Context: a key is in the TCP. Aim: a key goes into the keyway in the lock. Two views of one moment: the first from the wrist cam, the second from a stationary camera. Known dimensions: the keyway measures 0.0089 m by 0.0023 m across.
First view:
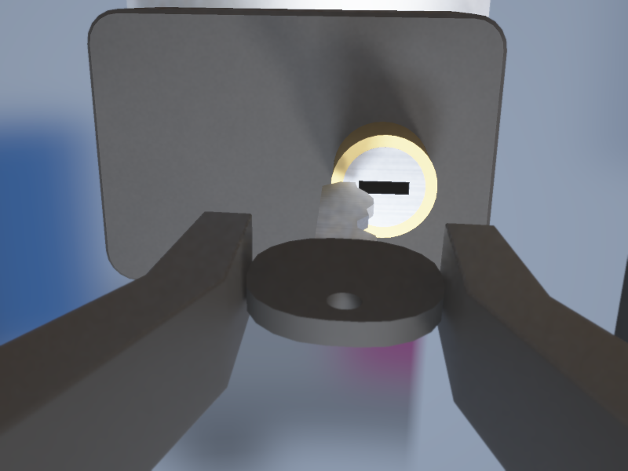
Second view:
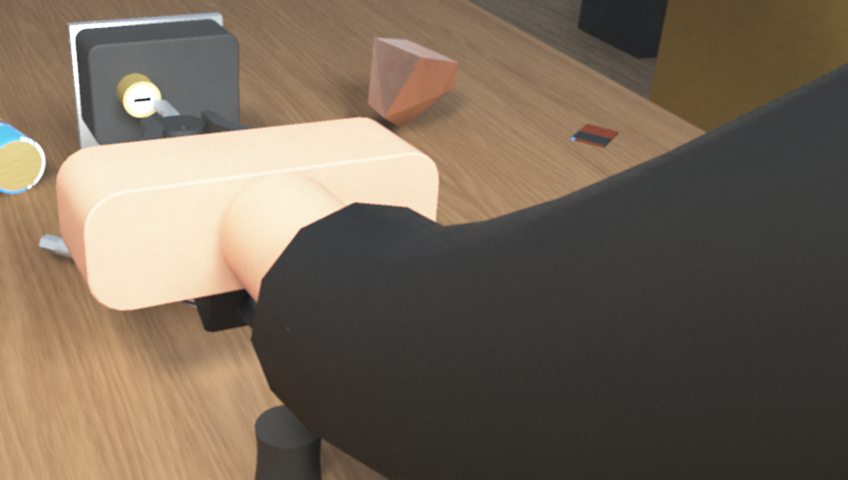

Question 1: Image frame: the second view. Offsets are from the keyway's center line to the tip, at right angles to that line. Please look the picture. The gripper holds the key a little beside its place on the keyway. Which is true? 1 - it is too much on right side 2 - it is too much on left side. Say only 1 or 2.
1
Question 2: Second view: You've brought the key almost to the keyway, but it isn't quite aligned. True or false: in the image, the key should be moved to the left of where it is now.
True
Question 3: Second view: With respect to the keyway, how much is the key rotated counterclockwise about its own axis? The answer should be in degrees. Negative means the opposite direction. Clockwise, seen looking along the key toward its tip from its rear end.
-1.1
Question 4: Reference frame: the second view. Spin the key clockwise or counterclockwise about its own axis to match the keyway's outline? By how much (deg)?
Counterclockwise, 1.1°
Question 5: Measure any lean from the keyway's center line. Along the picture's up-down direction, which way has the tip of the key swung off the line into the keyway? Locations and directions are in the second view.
Downward
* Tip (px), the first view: (347, 187)
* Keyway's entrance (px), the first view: (383, 187)
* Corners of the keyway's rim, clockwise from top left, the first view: (358, 180), (409, 181), (408, 194), (358, 193)
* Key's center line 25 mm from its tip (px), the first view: (346, 241)
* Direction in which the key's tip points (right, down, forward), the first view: [0.05, -0.37, 0.93]
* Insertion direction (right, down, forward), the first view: [0.06, -0.32, 0.94]
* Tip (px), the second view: (156, 101)
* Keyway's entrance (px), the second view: (142, 99)
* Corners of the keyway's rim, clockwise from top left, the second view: (133, 98), (150, 96), (151, 101), (133, 102)
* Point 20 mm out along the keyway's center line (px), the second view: (153, 113)
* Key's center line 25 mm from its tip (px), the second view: (170, 116)
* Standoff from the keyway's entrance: 0.27 cm
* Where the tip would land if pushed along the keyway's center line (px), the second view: (154, 99)
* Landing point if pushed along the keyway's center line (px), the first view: (347, 183)
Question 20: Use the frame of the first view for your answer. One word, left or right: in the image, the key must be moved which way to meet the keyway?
right
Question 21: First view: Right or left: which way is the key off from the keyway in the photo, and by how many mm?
Left, 6.4 mm
